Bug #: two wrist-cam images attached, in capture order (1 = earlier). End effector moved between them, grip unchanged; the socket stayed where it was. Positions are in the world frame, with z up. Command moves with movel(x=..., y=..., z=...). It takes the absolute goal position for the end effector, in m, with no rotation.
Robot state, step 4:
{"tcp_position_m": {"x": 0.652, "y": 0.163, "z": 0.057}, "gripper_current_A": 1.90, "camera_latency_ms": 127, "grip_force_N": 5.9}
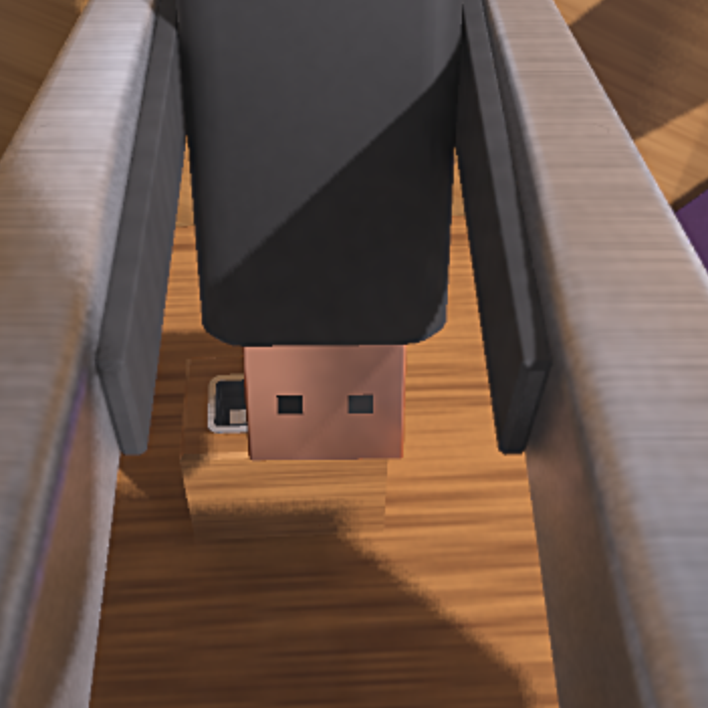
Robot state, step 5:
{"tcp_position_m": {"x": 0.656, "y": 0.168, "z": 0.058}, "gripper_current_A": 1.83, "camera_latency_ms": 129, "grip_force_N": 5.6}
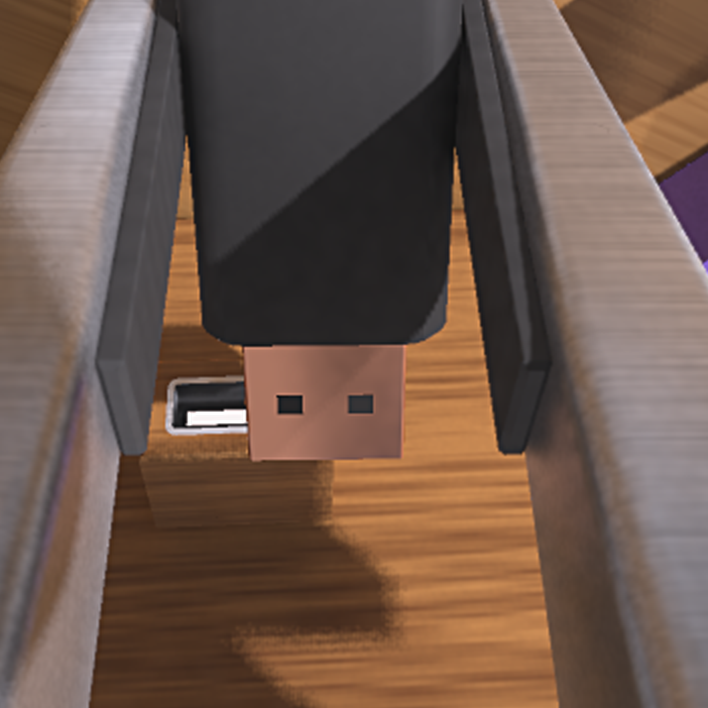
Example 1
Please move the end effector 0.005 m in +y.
movel(x=0.656, y=0.173, z=0.058)

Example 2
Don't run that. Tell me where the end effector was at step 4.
{"x": 0.652, "y": 0.163, "z": 0.057}
